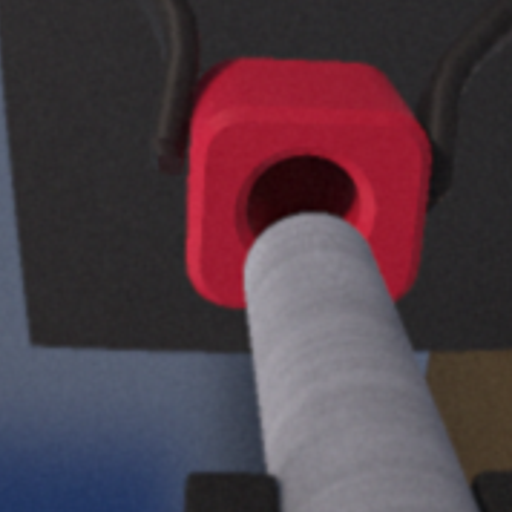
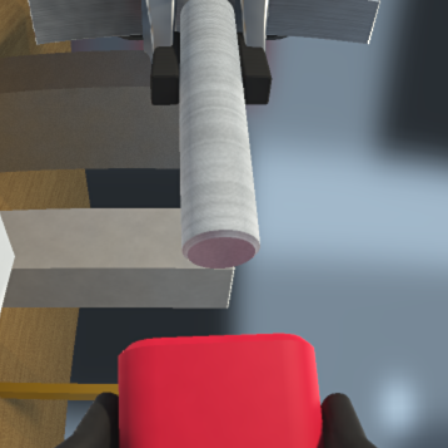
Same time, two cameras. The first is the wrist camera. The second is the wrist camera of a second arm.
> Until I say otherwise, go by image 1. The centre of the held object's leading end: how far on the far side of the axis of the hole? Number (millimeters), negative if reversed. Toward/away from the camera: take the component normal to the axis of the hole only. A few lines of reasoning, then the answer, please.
Image 1: leading end at (308, 271), hole at (304, 213)
Image 2: leading end at (221, 253), hole at (218, 357)
Let g be the gap along the axis, d the offset away from image 1's camera, and s the offset to the right in image 1
s ≈ -1.5 mm
In image 1 it looks 7.7 mm out along the axis: 0.38 g + 0.92 d + 0.01 s = 7.7
In image 2 it looks 23.0 mm out along the axis: 0.96 g - 0.25 d + 0.1 s = 23.0
Solving: g = 23.7 mm, d = -1.4 mm
=> -1.4
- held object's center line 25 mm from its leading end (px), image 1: (332, 359)
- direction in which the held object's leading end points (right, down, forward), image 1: [-0.01, -0.18, 0.98]
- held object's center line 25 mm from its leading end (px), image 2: (215, 164)
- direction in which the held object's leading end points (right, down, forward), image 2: [0.08, 0.95, -0.29]
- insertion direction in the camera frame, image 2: [0.07, 0.95, -0.30]
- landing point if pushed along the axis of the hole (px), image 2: (227, 356)
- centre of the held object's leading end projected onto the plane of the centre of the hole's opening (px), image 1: (293, 207)
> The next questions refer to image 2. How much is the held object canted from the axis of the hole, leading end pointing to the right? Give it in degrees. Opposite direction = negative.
0
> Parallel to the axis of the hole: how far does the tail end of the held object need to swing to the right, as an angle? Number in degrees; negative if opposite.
0
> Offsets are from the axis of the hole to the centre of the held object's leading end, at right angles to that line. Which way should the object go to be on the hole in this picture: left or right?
left
